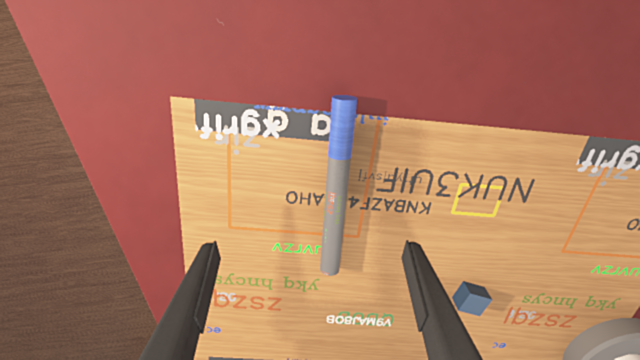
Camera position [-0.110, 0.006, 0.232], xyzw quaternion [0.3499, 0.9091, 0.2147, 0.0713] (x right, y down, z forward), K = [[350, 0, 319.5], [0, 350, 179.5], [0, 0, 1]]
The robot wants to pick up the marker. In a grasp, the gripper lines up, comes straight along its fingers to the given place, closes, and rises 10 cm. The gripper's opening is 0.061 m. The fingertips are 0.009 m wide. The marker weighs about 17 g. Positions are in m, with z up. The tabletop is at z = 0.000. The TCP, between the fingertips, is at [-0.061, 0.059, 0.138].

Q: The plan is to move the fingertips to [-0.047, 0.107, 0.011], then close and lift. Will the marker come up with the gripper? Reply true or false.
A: true

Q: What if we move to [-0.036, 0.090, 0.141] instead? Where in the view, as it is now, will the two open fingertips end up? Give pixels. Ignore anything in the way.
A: [237, 341] and [400, 339]

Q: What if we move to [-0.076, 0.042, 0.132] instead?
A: [215, 180] and [406, 180]

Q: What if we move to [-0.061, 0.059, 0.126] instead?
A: [227, 227] and [395, 227]

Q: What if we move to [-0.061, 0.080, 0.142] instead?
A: [265, 293] and [442, 291]
